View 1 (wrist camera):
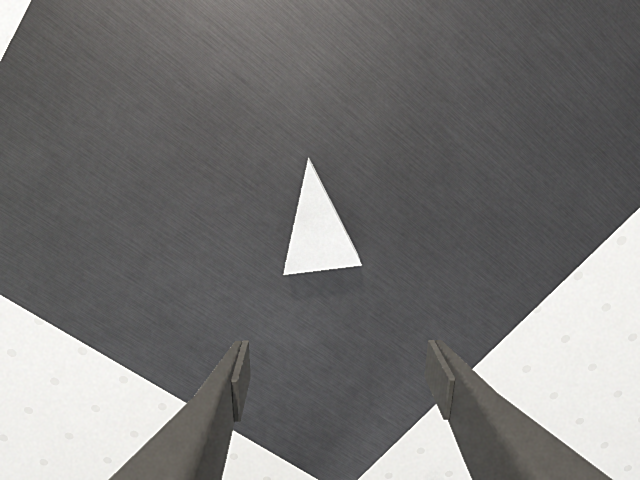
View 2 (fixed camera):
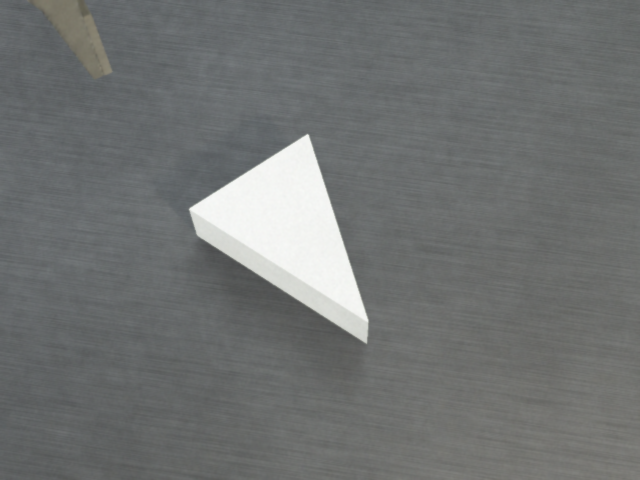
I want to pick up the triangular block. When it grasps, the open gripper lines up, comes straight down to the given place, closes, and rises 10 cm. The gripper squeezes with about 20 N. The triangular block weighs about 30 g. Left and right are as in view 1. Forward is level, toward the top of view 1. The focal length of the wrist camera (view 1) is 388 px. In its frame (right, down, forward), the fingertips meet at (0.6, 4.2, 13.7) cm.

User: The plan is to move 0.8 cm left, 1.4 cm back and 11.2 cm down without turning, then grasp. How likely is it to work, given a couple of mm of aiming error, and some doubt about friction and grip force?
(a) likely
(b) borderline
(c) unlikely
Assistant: b
